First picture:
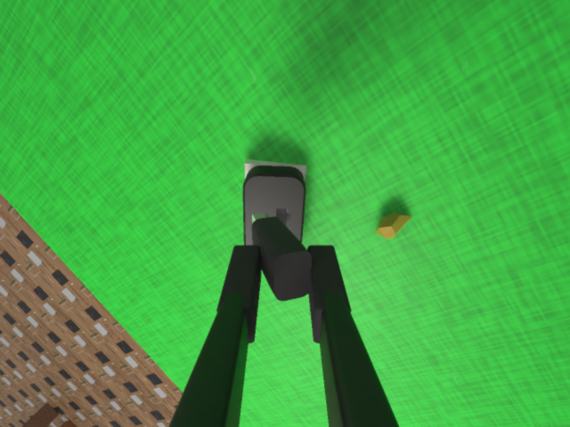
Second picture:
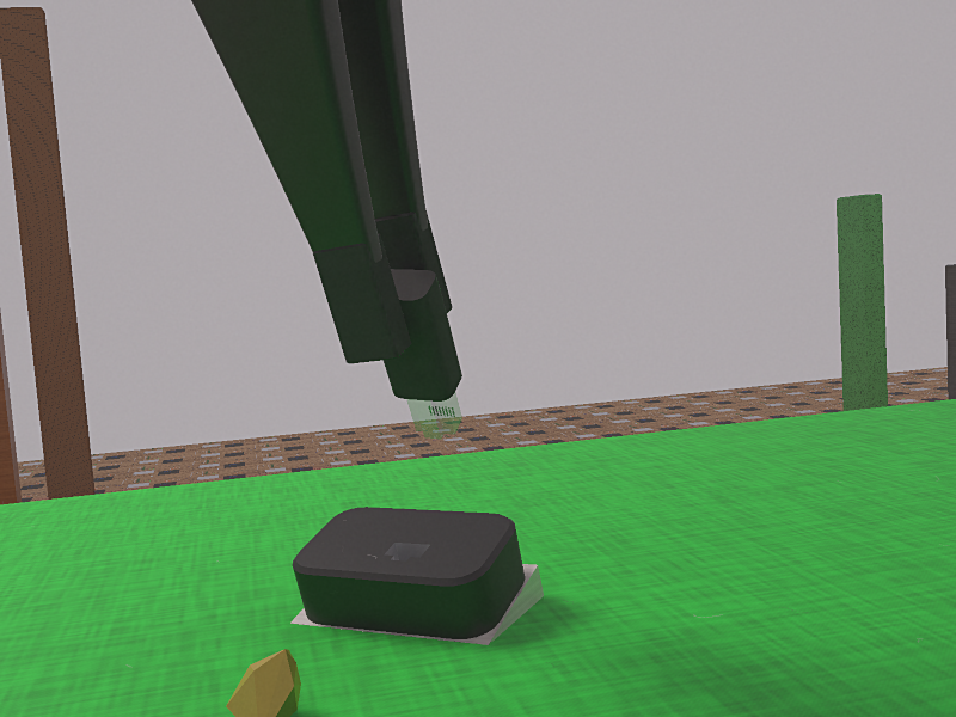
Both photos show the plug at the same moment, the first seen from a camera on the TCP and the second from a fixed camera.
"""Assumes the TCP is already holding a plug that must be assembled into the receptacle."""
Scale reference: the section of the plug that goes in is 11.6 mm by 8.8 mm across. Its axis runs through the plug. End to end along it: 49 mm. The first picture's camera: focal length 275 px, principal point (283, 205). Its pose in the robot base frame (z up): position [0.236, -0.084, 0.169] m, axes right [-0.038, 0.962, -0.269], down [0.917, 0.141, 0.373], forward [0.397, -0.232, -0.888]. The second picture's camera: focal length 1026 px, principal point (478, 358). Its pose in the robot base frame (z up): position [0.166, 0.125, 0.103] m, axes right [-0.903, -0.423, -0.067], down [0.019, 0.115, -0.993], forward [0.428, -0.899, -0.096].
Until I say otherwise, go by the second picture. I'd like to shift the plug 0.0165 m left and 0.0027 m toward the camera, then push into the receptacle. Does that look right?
Not yet. Tilt the plug's back end 3° right and 18° away from the camera, pivoting on its leading end. Turn it 2° clockwise, as seen from its back end. Then make that move, and slide it straight in.
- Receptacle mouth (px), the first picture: (281, 217)
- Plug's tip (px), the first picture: (259, 224)
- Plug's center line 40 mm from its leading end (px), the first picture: (285, 263)
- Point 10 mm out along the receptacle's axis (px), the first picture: (281, 225)
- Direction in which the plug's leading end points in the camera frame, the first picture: [-0.31, -0.28, 0.91]
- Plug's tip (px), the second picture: (439, 425)
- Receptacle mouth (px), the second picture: (407, 549)
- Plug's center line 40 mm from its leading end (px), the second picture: (407, 311)
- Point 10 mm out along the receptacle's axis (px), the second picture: (400, 519)
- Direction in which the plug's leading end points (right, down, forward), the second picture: [0.18, 0.76, 0.62]
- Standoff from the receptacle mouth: 0.0342 m
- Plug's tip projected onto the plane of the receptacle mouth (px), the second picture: (462, 531)
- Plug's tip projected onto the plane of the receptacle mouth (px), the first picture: (263, 197)
